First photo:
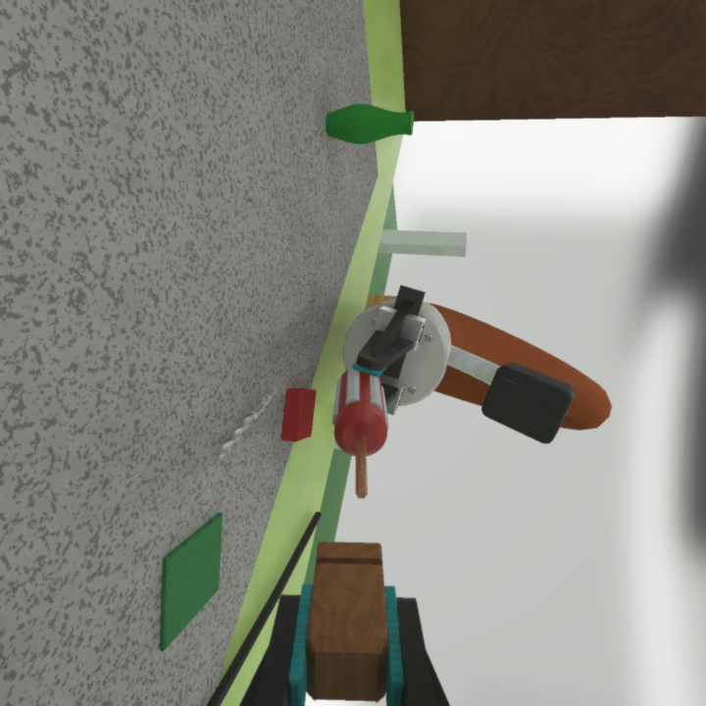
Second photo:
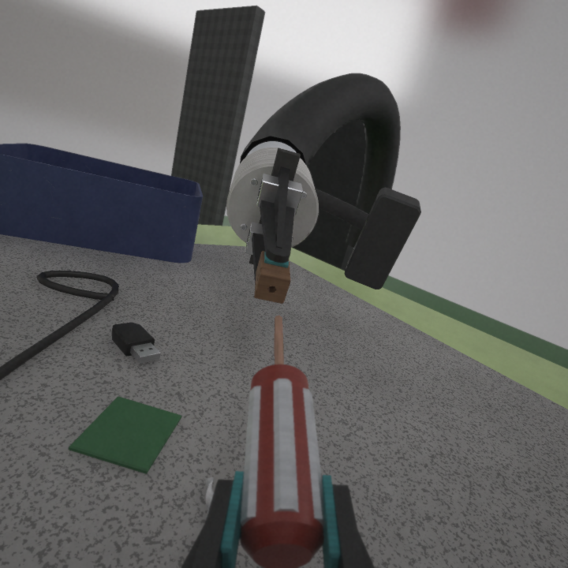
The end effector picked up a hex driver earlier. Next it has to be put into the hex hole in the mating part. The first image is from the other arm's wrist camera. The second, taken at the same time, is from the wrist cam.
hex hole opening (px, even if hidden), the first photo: (349, 567)
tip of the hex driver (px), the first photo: (361, 494)
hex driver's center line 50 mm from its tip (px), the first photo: (360, 416)
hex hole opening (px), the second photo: (272, 289)
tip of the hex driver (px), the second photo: (278, 318)
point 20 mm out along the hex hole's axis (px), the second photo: (272, 315)
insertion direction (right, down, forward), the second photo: [-0.02, -0.54, 0.84]
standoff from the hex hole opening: 2.52 cm
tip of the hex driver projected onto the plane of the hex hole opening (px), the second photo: (277, 285)
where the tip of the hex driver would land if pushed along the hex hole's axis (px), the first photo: (362, 561)

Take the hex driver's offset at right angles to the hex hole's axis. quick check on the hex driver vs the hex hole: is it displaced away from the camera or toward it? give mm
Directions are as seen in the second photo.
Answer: toward the camera, 2.4 mm

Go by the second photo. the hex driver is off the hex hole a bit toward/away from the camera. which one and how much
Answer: toward, 2.4 mm

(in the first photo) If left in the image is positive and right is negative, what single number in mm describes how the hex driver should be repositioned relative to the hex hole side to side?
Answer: +3.0 mm

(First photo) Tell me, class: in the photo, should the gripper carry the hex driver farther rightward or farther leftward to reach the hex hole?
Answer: It should carry it farther leftward.
